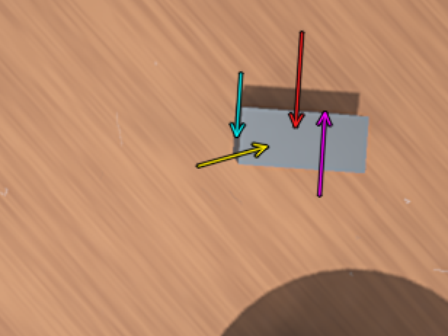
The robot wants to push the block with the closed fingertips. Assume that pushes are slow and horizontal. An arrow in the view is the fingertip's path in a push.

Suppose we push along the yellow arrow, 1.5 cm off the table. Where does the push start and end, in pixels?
From (198, 165) to (266, 146)

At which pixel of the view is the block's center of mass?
(295, 137)

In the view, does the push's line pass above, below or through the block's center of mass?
Through it

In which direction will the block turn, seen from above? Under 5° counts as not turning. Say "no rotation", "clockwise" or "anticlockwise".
no rotation
